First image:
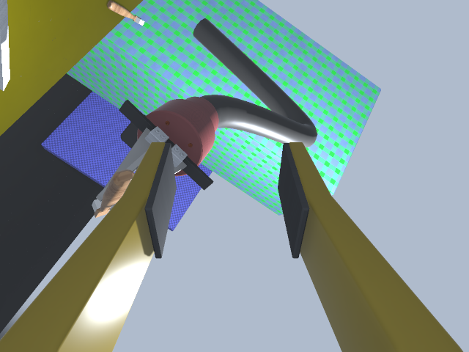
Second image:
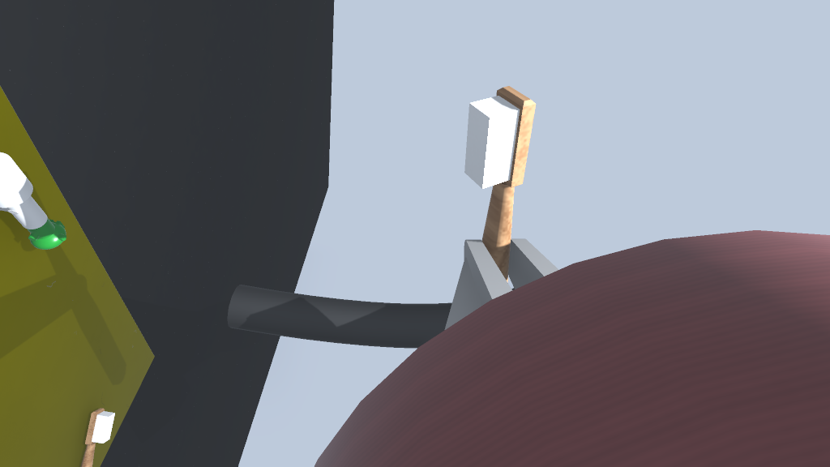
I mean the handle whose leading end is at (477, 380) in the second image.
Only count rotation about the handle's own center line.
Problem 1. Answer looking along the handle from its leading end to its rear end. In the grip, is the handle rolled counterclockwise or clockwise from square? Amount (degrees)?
27° clockwise

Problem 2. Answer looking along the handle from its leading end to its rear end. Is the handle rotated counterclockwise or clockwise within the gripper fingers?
clockwise

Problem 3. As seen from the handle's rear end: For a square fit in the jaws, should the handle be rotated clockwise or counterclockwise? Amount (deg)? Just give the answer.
27° clockwise
